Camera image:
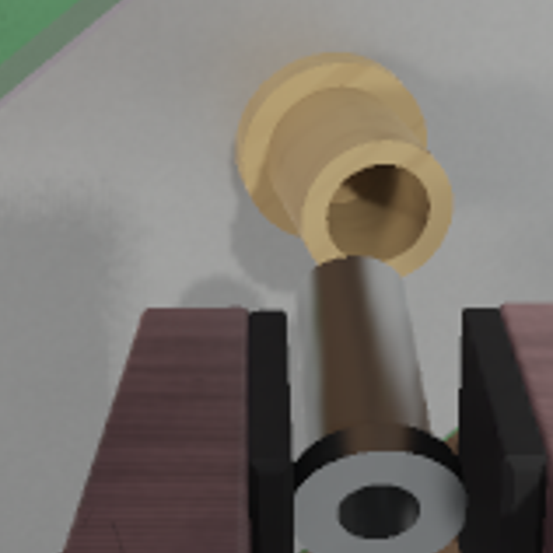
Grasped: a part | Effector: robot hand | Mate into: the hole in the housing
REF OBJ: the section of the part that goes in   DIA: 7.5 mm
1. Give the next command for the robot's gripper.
Tilt the part's tail end 10° to the right and 15° toward the top of the picture, pivoting on its tip. Shift the part 4.9 mm to the right and 1.3 mm toward the top of the picture. Then guide it straight in.
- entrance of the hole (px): (378, 213)
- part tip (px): (350, 298)
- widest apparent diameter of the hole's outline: 108 px
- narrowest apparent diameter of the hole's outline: 94 px
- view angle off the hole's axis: 30°
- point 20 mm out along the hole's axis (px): (475, 351)
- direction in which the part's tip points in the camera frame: [-0.03, -0.54, 0.84]
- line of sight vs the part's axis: 43°
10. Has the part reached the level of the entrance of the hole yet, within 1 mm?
no
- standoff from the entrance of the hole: 9.7 mm
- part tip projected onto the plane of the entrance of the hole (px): (314, 235)
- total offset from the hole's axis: 5.0 mm
